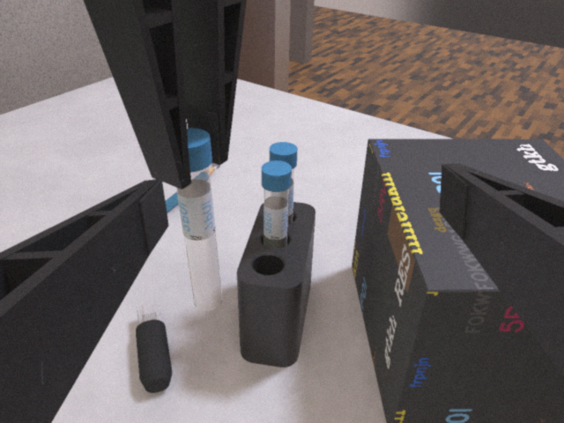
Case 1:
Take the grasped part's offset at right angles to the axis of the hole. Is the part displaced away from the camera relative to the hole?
No

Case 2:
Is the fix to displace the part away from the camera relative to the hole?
Yes

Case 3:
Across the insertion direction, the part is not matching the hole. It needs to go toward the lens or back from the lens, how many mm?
Back from the lens, 32.1 mm.

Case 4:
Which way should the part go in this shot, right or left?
It should go right.
